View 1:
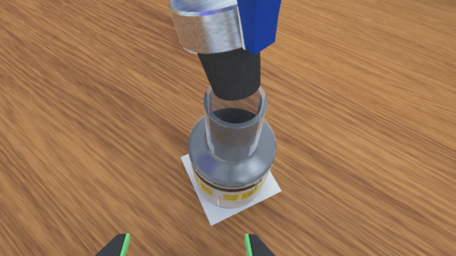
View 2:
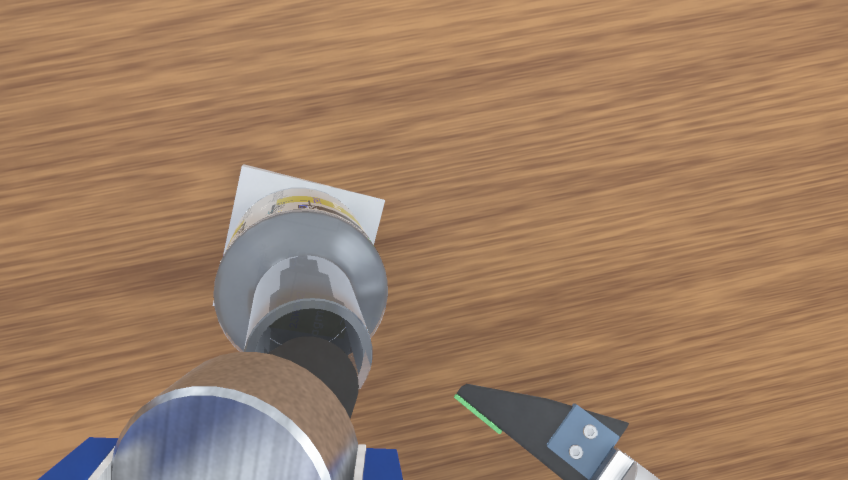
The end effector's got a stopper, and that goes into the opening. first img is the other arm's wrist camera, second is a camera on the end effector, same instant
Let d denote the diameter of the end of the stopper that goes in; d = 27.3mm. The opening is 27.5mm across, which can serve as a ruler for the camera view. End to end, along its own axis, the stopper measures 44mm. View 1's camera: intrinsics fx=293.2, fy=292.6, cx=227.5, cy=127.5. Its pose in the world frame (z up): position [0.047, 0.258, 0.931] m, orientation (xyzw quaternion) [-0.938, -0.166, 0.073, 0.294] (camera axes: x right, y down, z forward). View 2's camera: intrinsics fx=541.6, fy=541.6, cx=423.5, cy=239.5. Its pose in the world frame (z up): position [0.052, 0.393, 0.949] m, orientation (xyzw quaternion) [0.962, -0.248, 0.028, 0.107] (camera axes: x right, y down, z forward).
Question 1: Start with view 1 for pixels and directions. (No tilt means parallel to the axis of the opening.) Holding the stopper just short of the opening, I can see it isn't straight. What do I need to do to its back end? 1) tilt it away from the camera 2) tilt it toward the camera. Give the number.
2

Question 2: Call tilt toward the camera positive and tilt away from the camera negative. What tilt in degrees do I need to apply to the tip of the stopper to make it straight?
-18°

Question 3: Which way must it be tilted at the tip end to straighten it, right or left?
left

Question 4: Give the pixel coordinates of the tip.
(236, 85)

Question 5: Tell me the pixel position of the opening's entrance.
(235, 100)

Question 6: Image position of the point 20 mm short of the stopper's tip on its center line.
(228, 47)

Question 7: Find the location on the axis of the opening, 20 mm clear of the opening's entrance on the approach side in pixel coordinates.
(237, 75)

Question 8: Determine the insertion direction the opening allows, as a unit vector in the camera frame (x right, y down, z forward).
[-0.02, 0.47, 0.88]

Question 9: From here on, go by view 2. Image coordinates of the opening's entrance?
(309, 359)

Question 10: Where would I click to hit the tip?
(311, 382)

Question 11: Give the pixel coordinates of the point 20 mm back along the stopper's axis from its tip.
(277, 425)

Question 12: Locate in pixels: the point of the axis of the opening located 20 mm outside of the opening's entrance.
(313, 397)

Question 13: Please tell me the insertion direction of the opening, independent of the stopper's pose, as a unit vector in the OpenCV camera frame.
[-0.24, -0.22, 0.95]

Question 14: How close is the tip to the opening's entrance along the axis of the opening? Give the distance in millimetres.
12.6 mm

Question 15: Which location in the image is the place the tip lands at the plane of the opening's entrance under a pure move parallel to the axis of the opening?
(309, 359)

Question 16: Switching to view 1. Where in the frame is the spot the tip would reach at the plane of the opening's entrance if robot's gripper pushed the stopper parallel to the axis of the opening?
(235, 100)

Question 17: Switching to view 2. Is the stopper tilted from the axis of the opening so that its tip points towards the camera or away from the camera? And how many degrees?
4 deg away

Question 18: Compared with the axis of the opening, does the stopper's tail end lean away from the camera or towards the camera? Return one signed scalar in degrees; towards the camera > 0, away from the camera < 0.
4

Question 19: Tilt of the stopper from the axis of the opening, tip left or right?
Right
